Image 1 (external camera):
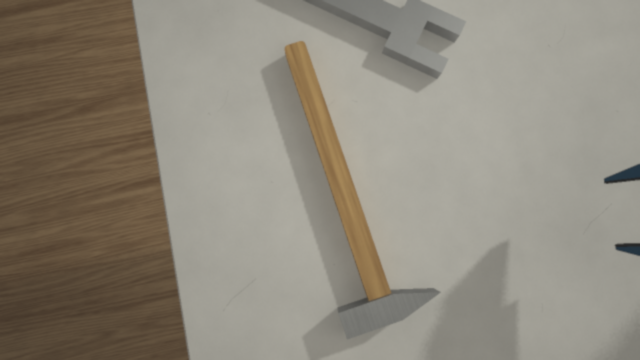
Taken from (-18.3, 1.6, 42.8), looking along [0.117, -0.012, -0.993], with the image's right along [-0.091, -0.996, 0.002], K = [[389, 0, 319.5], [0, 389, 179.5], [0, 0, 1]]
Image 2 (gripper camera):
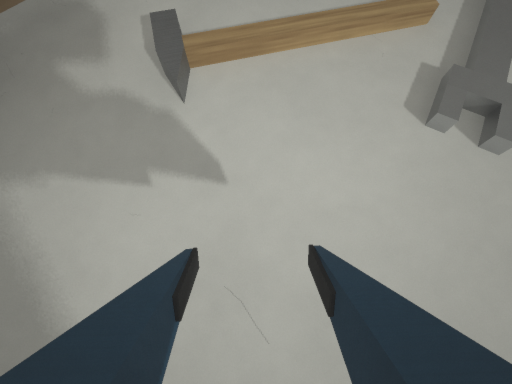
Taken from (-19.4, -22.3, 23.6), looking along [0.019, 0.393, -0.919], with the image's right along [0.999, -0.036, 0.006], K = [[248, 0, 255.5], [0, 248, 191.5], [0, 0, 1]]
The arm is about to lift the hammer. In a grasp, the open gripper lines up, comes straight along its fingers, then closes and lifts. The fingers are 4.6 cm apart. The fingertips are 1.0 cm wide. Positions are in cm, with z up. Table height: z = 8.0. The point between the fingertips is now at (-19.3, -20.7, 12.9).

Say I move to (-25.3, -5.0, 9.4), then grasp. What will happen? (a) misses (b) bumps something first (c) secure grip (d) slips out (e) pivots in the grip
c

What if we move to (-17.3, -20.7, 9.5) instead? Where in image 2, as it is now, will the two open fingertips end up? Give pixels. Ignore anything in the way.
(249, 265) and (332, 263)
